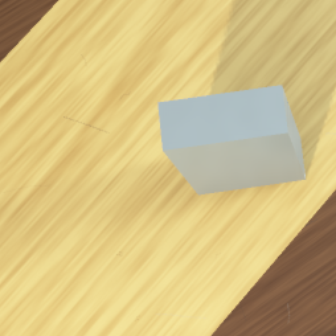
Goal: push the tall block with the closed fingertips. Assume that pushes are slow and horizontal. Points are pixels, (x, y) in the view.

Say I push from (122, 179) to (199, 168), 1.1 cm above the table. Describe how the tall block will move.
It slides along with almost no turn.
